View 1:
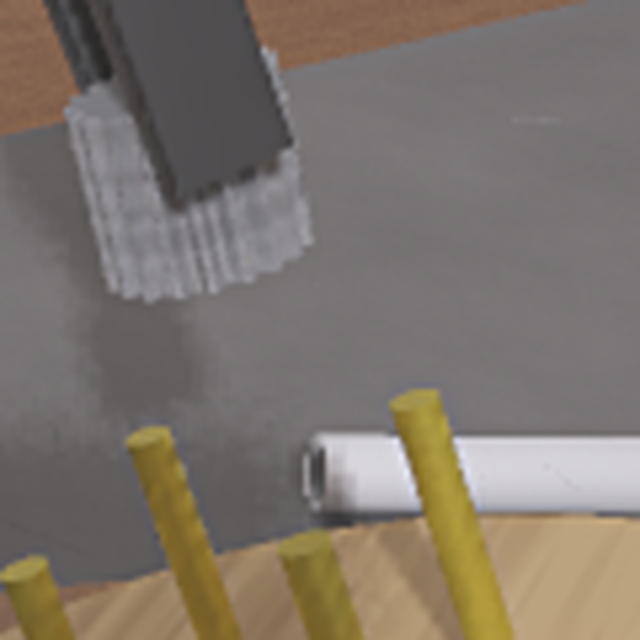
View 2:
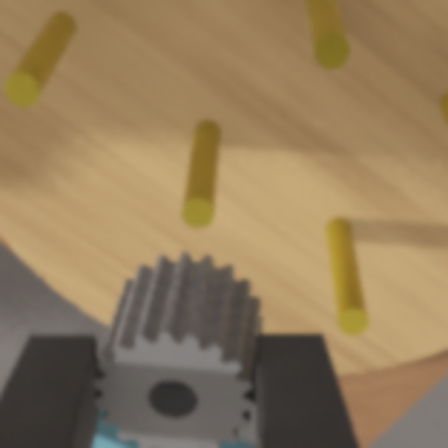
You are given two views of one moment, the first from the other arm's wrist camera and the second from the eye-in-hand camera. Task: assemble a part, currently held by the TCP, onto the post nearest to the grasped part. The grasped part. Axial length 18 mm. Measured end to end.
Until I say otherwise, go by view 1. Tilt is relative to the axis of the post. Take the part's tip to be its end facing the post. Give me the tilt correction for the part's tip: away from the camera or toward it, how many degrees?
Toward the camera, 3°

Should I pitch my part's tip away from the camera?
No.

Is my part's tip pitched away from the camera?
Yes.

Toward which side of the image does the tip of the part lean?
Left

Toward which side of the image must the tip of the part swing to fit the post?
Right

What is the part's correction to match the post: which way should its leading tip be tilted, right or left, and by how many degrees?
Right, 5 degrees
